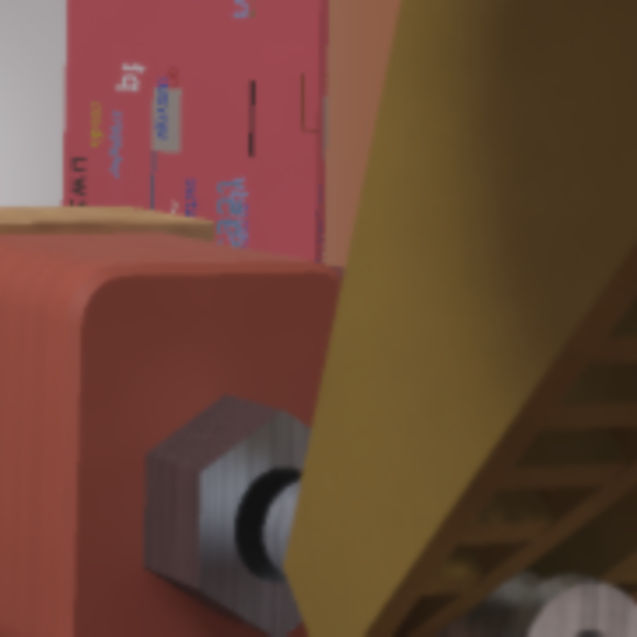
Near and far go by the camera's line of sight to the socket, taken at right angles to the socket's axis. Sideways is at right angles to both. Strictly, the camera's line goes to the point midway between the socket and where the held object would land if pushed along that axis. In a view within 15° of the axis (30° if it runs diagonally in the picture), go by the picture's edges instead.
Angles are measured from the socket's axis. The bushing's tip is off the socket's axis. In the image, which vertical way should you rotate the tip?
Down
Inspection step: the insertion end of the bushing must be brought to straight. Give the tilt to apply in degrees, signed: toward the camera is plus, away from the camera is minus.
4°
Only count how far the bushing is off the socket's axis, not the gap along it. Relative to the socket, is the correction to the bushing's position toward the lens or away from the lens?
Toward the lens
